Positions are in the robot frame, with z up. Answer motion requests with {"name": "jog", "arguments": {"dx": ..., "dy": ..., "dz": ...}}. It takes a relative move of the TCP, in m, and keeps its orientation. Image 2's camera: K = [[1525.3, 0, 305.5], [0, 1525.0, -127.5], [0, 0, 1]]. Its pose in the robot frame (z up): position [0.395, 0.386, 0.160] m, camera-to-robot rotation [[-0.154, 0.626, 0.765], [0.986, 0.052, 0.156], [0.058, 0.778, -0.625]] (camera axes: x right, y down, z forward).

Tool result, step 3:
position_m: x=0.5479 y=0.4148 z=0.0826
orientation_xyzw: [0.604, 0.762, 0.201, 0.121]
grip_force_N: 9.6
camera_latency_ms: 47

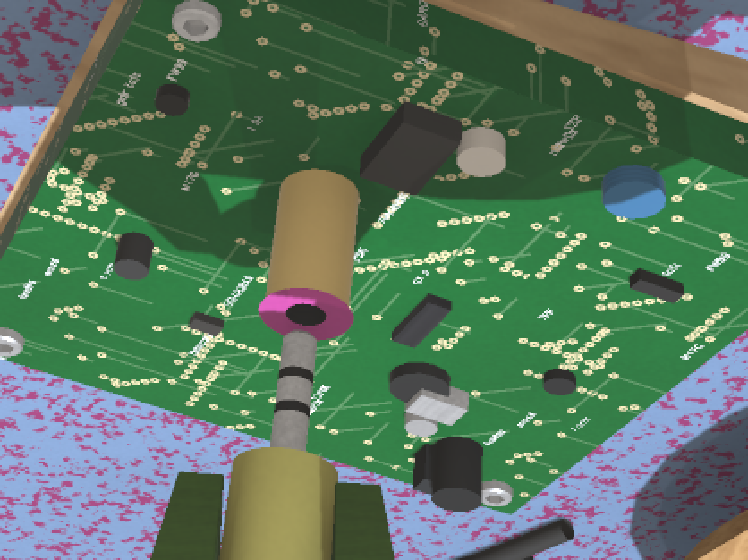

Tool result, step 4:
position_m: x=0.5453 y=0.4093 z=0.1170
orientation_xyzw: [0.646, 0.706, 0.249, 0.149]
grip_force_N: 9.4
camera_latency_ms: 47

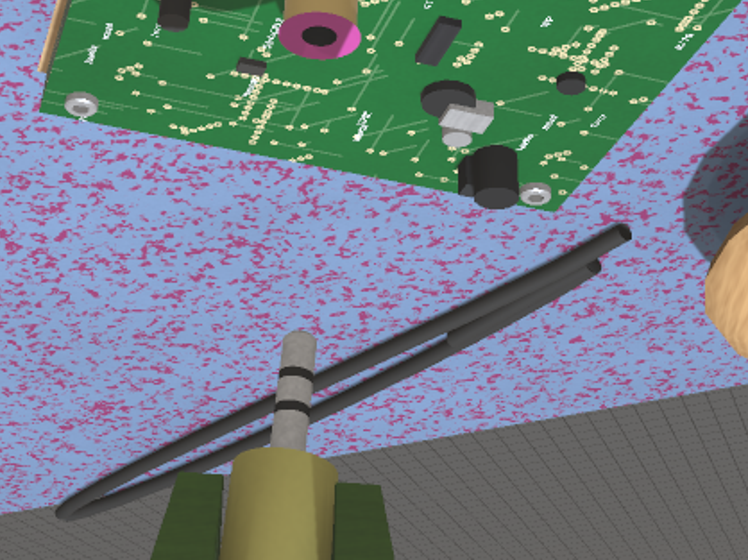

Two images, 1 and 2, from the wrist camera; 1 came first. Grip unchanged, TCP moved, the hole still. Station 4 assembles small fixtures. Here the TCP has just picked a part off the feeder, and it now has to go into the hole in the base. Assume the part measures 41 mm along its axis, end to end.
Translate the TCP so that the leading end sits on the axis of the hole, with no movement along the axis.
{"name": "jog", "arguments": {"dx": -0.0023, "dy": -0.0002, "dz": -0.0001}}
